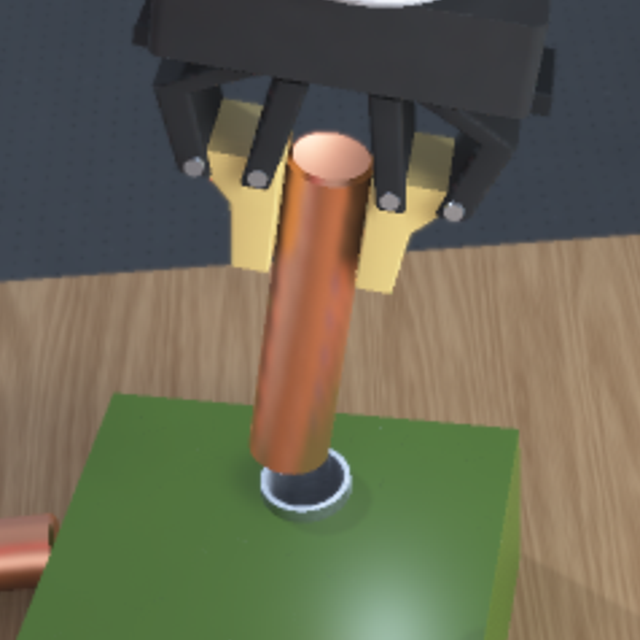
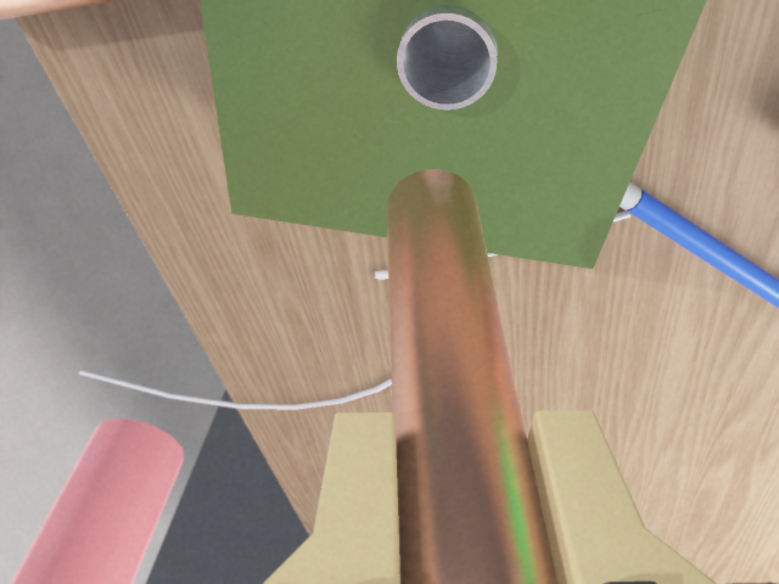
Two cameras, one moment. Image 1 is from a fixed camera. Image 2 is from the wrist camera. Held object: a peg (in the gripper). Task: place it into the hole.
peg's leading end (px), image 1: (288, 448)
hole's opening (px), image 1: (305, 477)
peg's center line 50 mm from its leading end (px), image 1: (310, 301)
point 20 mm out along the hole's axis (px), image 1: (300, 425)
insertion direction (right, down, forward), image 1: [0.04, 0.82, 0.57]
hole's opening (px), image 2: (446, 64)
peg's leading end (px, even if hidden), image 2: (430, 205)
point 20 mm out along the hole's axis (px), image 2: (438, 104)
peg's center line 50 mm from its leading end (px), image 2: (450, 366)
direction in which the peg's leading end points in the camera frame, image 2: [-0.02, -0.68, 0.73]
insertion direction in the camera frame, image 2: [0.15, -0.71, 0.69]
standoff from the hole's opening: 31 mm
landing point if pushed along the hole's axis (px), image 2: (443, 135)
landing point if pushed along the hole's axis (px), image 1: (296, 532)
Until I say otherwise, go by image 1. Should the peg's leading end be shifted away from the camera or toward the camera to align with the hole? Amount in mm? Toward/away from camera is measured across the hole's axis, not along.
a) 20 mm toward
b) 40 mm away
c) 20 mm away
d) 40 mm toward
c
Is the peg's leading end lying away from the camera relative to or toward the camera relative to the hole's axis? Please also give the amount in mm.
toward, 20 mm
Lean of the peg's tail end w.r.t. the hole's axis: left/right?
right
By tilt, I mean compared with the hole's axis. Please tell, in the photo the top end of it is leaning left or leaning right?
right
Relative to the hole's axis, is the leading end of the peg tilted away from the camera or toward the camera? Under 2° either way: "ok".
ok
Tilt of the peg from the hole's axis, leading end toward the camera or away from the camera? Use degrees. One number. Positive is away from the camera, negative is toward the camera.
-1
